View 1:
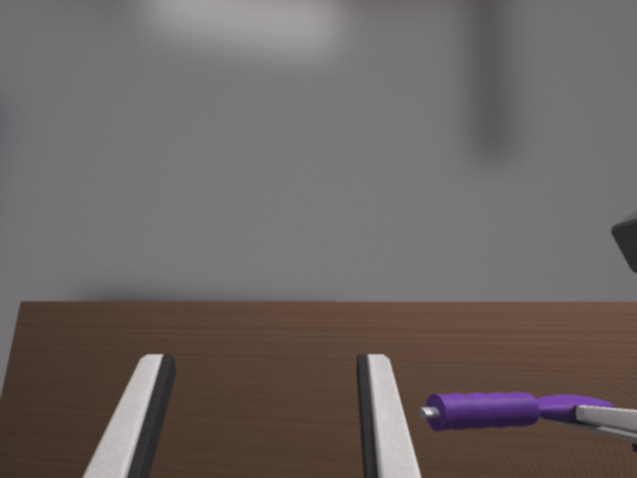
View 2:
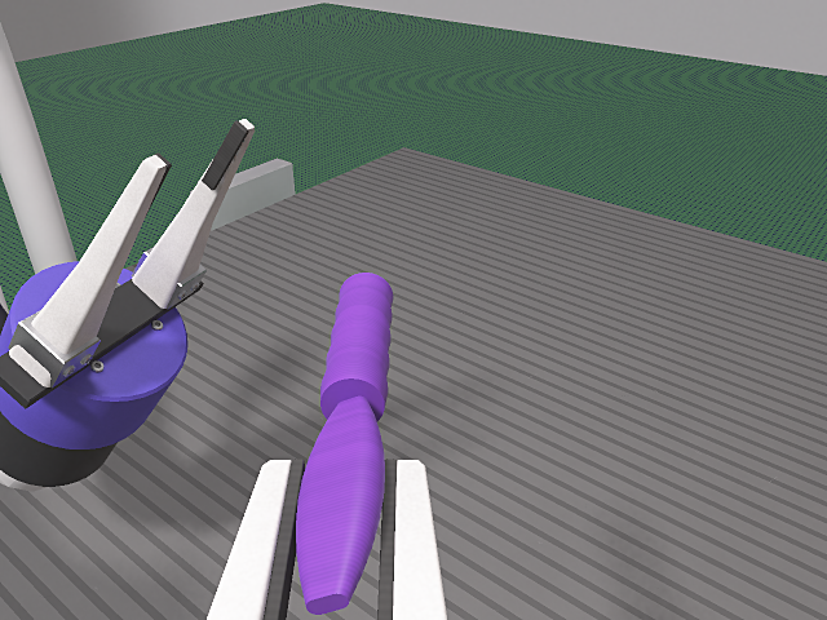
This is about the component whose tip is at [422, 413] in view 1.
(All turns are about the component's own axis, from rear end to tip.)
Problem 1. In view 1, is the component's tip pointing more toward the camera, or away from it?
Toward
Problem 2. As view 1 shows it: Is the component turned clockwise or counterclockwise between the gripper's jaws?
Clockwise
